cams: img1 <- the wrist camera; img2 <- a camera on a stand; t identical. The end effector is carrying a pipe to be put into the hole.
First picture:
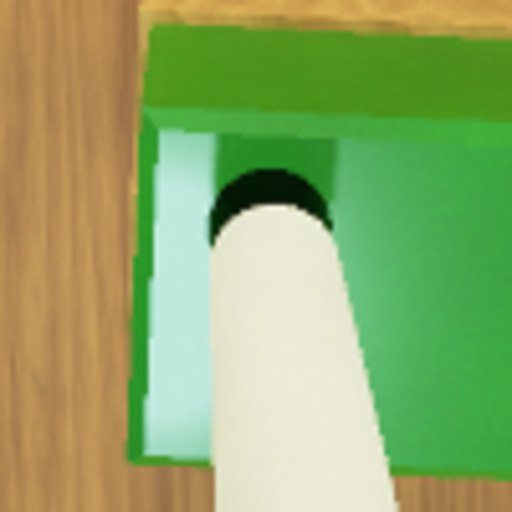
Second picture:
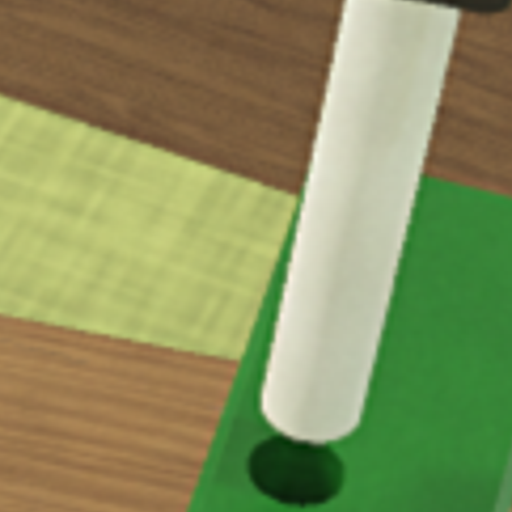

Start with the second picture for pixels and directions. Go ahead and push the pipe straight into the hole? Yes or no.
Yes. It's lined up and straight, so slide it straight in.
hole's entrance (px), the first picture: (269, 228)
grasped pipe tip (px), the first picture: (274, 267)
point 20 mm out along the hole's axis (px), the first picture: (278, 300)
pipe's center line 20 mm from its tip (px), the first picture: (284, 349)
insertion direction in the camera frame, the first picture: [0.00, -0.21, 0.98]
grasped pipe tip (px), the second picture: (311, 405)
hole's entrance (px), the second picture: (296, 470)
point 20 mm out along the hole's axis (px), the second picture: (322, 354)
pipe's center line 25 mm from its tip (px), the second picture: (346, 252)
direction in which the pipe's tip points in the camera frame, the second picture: [-0.03, 0.63, 0.77]
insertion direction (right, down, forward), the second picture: [-0.03, 0.63, 0.77]
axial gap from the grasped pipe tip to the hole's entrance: 0.0114 m
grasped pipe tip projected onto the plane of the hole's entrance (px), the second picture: (296, 470)
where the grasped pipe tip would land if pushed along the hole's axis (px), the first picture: (269, 228)
